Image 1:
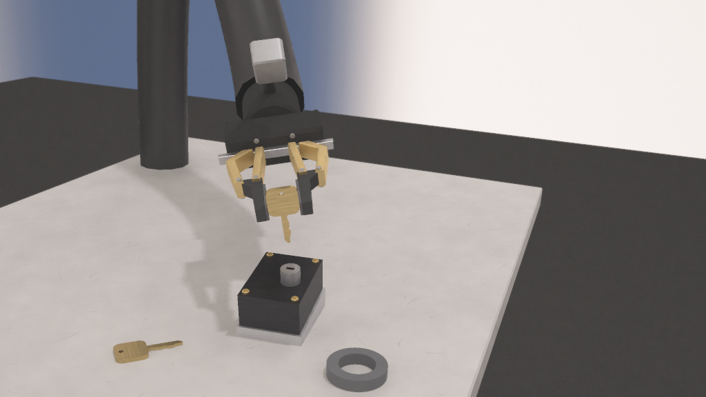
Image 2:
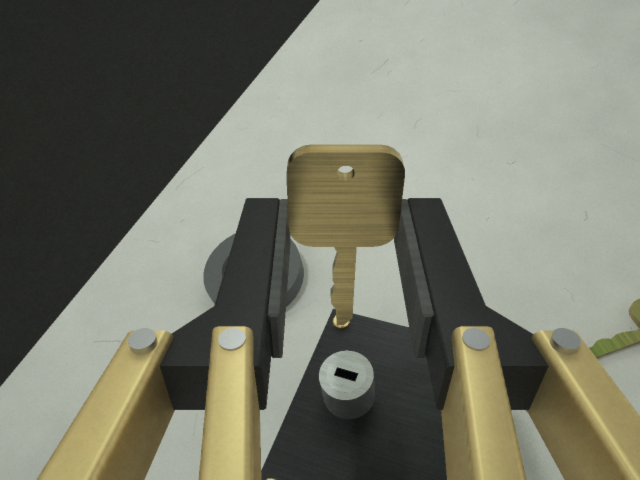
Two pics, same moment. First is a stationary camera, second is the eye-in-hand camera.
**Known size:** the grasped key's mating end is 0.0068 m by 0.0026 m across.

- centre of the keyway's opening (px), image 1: (290, 268)
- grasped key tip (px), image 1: (289, 241)
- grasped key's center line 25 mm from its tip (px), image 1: (285, 218)
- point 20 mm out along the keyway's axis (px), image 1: (289, 248)
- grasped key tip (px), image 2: (339, 321)
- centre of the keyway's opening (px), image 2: (346, 374)
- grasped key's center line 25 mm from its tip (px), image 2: (342, 255)
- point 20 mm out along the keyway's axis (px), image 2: (340, 340)
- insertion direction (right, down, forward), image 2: [0.11, 0.69, 0.71]
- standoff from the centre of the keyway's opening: 28 mm
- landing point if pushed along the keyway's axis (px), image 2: (347, 371)
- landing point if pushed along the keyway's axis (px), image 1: (289, 269)
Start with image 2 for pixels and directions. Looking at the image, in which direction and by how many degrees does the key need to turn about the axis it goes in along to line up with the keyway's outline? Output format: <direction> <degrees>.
clockwise 22
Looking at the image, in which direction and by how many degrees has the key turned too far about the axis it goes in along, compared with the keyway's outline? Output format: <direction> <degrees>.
counterclockwise 22
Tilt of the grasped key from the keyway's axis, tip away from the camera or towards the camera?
towards
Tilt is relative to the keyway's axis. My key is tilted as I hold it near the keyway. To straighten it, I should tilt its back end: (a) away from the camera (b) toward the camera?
b
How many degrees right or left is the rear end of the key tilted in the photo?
7° right.
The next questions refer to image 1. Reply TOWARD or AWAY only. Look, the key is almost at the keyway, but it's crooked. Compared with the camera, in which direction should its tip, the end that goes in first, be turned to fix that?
TOWARD
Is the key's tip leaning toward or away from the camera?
It's leaning away from the camera.
